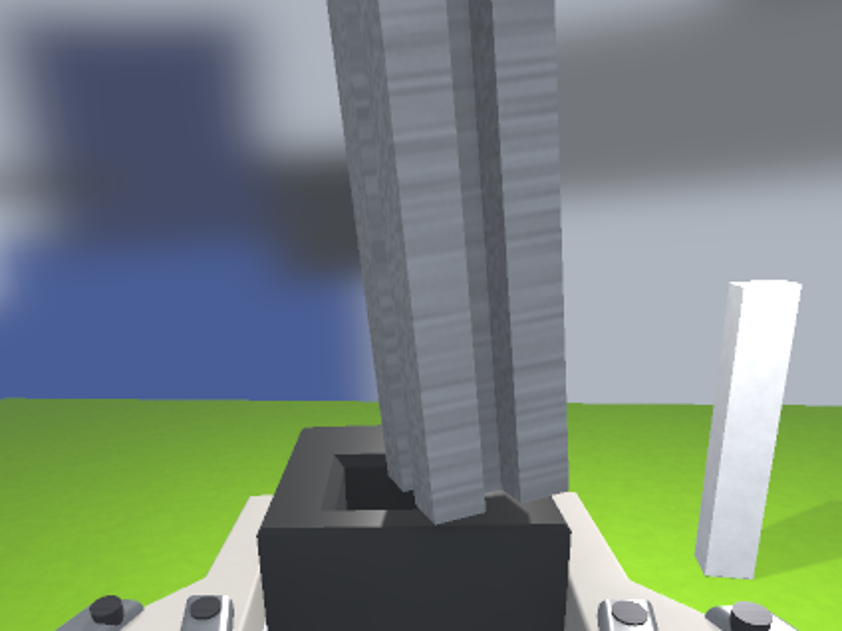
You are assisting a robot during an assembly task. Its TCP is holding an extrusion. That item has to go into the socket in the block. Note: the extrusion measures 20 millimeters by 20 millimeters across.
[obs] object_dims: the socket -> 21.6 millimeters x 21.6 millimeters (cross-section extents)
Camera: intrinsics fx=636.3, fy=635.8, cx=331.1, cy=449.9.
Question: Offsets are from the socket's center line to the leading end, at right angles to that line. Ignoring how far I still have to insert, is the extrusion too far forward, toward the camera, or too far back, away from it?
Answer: It's too far forward.

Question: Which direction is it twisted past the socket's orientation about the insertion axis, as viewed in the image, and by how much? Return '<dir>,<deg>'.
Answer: counterclockwise,18.5

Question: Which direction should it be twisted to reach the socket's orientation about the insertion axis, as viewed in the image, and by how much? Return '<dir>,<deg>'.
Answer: clockwise,18.5

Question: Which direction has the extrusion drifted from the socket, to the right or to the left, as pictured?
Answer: It has drifted to the right.

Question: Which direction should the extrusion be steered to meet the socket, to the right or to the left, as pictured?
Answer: It should be steered to the left.

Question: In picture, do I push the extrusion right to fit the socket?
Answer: No

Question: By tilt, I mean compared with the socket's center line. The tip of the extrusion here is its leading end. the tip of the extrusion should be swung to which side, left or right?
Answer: left
